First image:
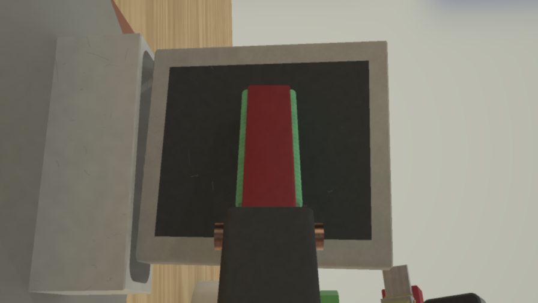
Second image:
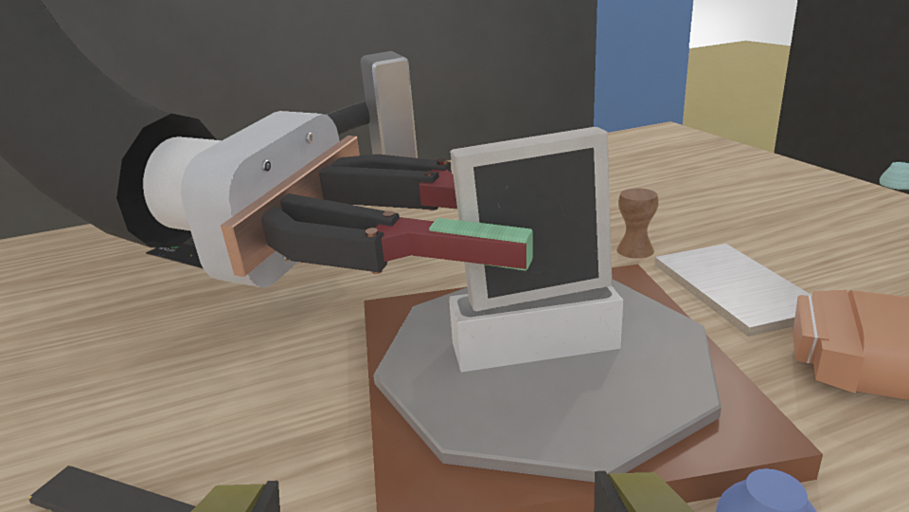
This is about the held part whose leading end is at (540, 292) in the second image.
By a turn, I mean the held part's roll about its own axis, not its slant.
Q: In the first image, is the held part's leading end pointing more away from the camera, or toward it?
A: away
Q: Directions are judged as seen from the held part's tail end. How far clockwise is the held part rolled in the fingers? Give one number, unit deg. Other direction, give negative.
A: -32
